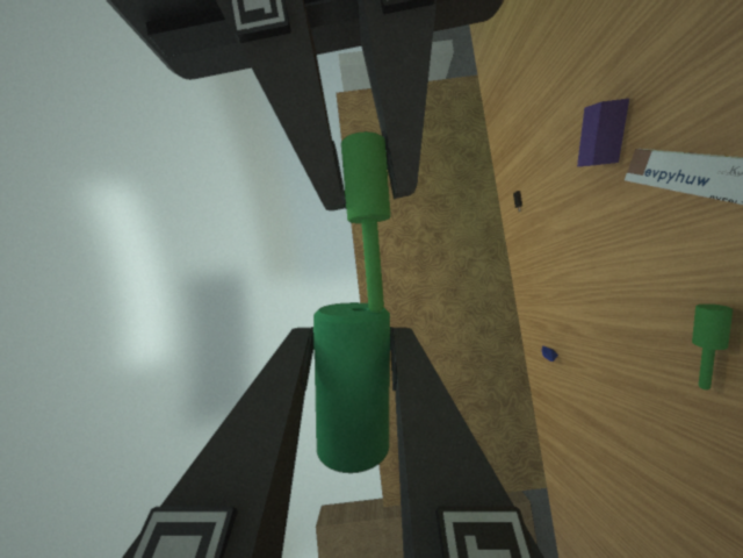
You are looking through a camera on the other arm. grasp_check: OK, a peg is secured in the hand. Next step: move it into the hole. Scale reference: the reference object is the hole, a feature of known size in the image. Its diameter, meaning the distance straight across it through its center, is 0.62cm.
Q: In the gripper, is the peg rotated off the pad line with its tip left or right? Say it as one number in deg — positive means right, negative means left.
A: -6

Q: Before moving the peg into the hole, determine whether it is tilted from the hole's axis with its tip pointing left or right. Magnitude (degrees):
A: right, 5°

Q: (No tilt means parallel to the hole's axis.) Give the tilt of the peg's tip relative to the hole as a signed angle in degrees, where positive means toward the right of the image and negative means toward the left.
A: +5°

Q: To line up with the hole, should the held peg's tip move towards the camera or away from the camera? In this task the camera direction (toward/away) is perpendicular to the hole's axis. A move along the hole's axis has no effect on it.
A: away

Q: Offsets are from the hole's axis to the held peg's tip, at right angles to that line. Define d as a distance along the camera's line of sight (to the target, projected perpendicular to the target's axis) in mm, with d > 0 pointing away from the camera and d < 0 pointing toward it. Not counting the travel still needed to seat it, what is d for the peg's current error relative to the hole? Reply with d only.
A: -7

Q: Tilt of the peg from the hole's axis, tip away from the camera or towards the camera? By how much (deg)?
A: towards, 3°

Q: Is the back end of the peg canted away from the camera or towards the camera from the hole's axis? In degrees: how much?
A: away, 3°
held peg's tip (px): (376, 312)
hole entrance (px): (360, 309)
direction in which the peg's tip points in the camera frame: [0.08, 1.00, 0.05]
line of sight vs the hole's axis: 78°

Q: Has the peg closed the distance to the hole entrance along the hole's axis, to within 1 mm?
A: yes
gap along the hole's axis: 0 mm
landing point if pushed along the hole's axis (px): (376, 313)
